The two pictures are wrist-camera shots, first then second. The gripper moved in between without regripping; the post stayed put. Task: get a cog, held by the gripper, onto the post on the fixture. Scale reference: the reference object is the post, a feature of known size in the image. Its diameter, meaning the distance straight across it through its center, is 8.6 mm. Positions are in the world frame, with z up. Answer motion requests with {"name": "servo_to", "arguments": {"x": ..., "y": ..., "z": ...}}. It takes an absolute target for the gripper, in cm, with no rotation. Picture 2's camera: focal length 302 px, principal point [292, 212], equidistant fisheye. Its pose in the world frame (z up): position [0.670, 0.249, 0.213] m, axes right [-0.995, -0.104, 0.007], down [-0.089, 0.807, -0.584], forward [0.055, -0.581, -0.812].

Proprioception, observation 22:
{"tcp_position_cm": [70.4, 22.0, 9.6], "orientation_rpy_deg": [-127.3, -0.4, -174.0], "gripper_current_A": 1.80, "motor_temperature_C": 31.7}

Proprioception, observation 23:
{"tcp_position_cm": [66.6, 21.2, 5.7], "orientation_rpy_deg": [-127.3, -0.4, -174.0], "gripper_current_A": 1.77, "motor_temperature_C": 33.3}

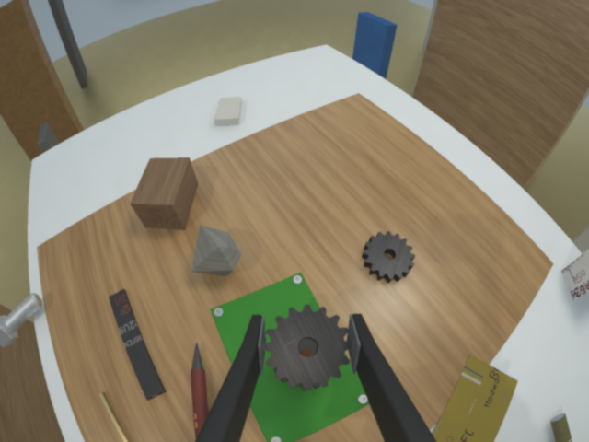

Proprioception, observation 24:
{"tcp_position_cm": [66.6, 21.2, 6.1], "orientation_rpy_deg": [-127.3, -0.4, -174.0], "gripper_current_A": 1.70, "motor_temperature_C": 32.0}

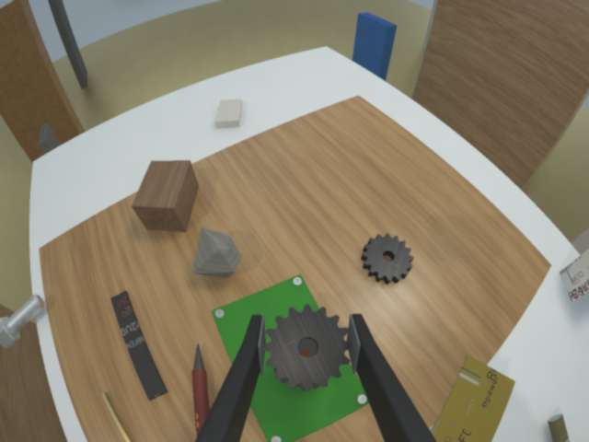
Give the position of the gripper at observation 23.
[66.6, 21.2, 5.7]
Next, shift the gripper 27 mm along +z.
{"name": "servo_to", "arguments": {"x": 66.6, "y": 21.2, "z": 8.8}}
